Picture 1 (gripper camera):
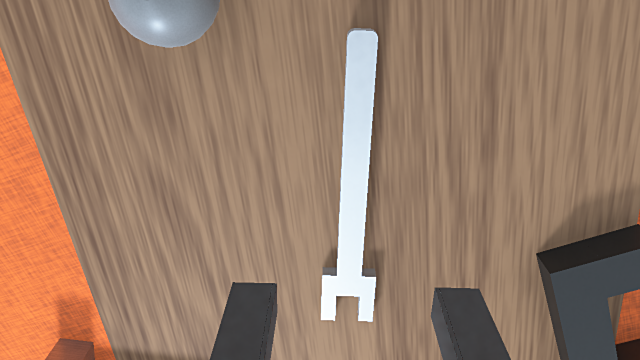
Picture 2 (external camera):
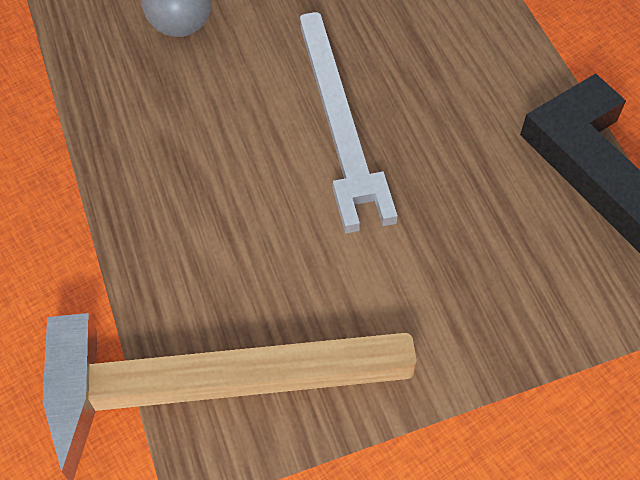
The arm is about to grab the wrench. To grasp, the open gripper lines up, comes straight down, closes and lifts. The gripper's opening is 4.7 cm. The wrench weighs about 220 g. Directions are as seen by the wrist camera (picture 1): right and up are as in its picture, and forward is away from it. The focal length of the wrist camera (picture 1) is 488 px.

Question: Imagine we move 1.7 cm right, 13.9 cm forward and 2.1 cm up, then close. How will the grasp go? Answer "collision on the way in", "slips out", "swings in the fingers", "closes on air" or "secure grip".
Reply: secure grip
